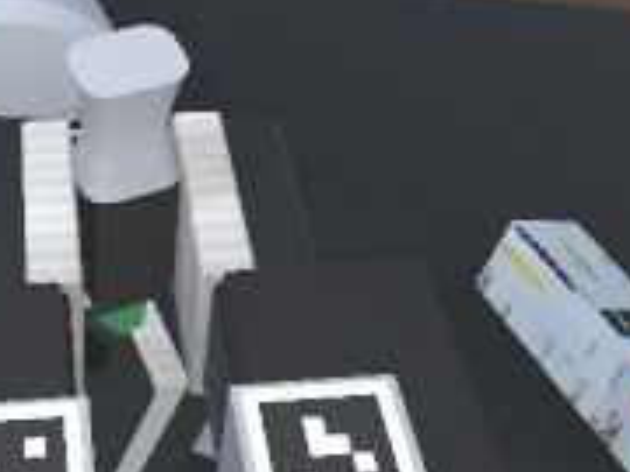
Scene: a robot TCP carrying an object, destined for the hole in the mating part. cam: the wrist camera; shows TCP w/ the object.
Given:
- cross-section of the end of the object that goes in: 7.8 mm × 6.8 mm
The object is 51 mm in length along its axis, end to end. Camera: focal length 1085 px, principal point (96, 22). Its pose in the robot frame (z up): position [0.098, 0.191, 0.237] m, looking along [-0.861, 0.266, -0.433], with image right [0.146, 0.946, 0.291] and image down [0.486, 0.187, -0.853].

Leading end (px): (122, 317)
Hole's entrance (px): (84, 350)
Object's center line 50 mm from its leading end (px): (127, 64)
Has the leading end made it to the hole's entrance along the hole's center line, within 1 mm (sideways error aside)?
No
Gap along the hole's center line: 6.8 mm
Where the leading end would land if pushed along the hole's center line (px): (107, 348)
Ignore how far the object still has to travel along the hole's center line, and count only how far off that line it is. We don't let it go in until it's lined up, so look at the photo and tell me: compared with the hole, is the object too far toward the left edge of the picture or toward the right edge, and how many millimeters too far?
Toward the right edge, 3.0 mm
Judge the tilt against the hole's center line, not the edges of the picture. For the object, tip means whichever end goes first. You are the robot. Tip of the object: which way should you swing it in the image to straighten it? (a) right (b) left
b
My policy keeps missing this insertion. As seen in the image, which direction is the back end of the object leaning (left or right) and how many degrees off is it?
Left, 13.8 degrees
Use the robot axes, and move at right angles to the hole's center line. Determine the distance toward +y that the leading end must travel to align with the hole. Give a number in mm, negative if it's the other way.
-3.8
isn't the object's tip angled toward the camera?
no
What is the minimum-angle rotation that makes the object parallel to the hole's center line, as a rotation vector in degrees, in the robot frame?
[-19, -7, 1]
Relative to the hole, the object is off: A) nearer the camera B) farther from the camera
B
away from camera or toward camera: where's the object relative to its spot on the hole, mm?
away from camera, 2.5 mm
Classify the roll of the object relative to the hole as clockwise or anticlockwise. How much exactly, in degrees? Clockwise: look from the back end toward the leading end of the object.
Anticlockwise, 1.7°
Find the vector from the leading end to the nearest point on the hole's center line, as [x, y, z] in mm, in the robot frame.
[0.9, -3.8, 0.0]
